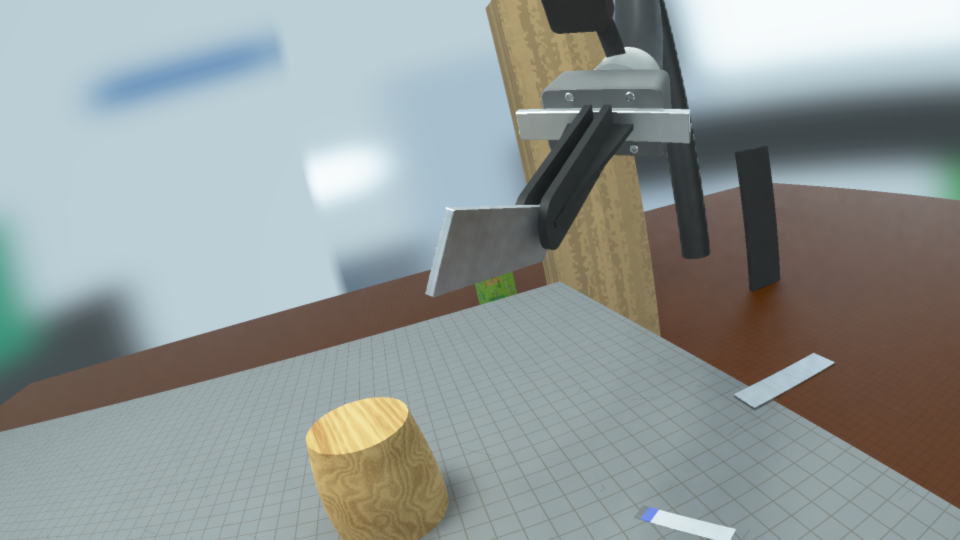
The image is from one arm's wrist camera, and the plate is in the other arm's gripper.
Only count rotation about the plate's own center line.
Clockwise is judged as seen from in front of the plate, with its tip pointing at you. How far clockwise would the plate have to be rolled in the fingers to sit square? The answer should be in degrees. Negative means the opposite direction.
-14

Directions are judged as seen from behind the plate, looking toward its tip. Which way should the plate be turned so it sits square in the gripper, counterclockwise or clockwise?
Clockwise

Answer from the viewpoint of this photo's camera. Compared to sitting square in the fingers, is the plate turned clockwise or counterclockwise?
Clockwise

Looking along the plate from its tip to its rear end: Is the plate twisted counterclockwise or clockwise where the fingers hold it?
Clockwise
